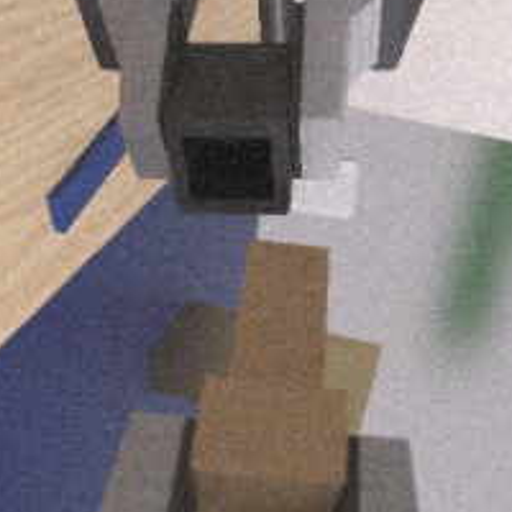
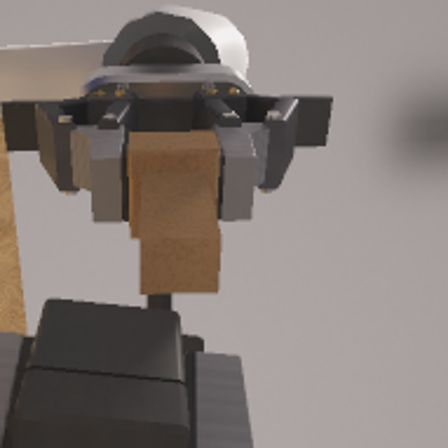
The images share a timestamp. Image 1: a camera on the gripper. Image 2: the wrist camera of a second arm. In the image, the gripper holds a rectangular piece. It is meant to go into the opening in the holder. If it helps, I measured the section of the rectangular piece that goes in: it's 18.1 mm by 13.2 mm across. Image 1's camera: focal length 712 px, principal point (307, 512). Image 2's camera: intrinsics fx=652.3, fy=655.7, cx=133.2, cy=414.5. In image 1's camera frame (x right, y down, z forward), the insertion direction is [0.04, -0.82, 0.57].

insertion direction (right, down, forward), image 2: [-0.02, 0.59, -0.81]

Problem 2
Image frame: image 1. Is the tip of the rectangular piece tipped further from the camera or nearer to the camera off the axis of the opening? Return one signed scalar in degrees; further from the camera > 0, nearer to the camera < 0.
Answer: 0
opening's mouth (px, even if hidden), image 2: (108, 353)

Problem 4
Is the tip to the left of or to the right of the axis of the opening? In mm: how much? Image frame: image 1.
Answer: 16.3 mm right

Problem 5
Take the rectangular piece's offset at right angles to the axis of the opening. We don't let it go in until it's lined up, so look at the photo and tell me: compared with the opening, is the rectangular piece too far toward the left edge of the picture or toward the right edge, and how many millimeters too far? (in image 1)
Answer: Toward the right edge, 16.3 mm
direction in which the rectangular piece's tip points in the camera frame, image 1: [0.04, -0.82, 0.57]
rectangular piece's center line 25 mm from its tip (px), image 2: (176, 226)
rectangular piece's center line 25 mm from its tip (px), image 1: (280, 342)
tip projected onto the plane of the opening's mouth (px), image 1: (291, 218)
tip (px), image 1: (287, 268)
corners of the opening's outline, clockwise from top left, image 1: (181, 136), (270, 137), (274, 200), (191, 199)
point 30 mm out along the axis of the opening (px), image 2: (114, 290)
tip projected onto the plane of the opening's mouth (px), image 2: (183, 306)
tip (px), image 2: (179, 266)
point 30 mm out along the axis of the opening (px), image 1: (214, 248)
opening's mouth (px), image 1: (229, 169)

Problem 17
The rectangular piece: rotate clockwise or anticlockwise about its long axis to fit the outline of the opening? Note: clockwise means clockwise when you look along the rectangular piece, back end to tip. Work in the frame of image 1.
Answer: anticlockwise

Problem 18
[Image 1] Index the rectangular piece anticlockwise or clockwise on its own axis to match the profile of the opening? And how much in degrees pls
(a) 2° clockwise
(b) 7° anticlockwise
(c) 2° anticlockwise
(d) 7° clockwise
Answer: b

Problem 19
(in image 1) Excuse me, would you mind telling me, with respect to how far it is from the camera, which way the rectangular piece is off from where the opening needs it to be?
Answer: Too far from the camera

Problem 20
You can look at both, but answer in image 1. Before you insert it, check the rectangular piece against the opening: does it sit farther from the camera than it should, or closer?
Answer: Farther
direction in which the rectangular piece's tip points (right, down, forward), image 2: [-0.02, 0.59, -0.81]
